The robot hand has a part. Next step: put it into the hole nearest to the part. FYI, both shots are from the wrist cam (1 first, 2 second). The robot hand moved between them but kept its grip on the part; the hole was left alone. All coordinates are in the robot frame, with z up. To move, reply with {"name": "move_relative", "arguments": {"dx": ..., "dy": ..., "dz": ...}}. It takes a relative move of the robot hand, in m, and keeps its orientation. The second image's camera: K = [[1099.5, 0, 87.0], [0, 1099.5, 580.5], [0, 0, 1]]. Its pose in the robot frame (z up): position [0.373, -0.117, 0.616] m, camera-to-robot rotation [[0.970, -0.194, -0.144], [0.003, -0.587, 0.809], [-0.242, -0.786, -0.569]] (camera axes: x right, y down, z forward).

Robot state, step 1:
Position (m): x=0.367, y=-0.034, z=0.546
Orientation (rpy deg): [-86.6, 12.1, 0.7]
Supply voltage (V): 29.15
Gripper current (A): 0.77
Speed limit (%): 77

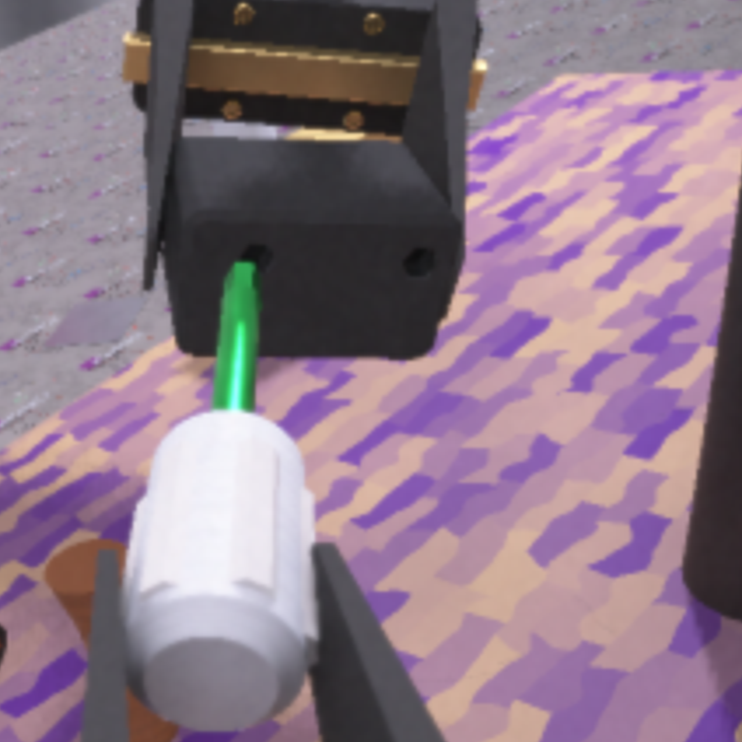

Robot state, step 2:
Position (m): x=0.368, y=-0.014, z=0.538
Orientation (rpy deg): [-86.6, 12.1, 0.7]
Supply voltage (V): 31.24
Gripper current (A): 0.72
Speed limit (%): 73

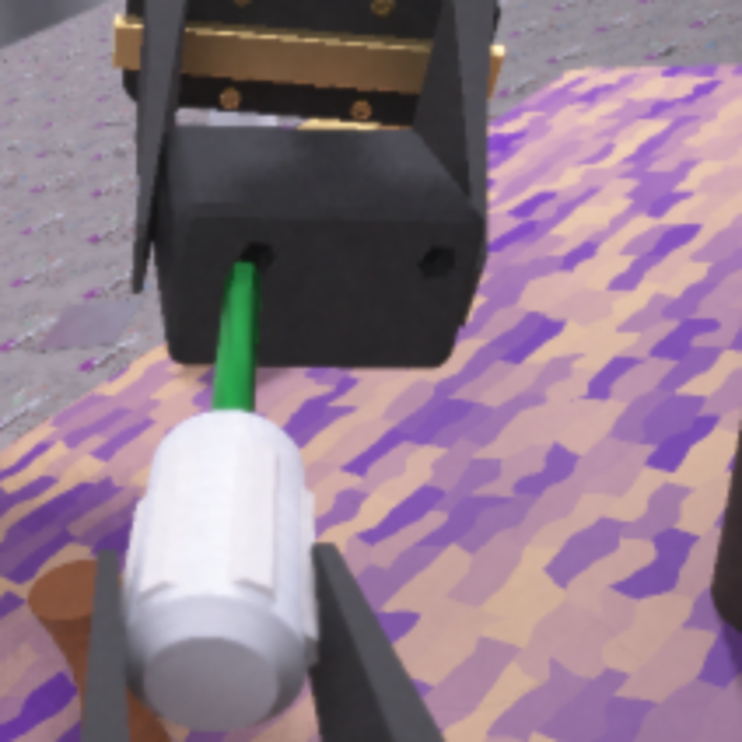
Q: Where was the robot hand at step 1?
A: x=0.367, y=-0.034, z=0.546
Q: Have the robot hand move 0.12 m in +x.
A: {"name": "move_relative", "arguments": {"dx": 0.120, "dy": 0.000, "dz": 0.000}}
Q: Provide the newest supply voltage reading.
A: 31.24 V
